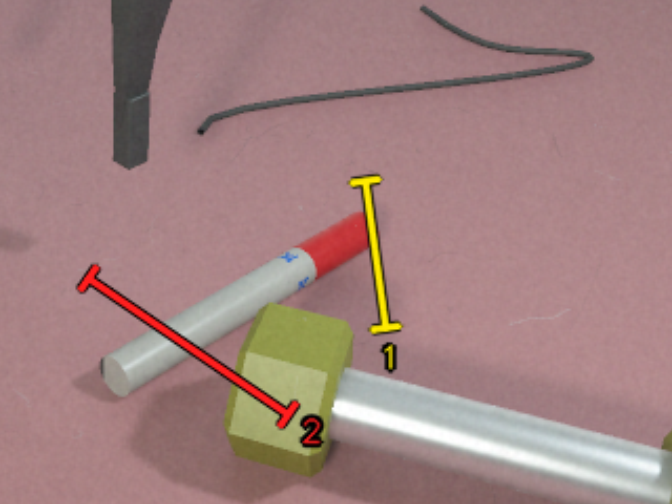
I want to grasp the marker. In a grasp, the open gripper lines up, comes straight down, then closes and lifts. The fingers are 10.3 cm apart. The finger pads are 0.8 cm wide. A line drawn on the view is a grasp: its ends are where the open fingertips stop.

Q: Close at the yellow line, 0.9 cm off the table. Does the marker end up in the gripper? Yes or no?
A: No
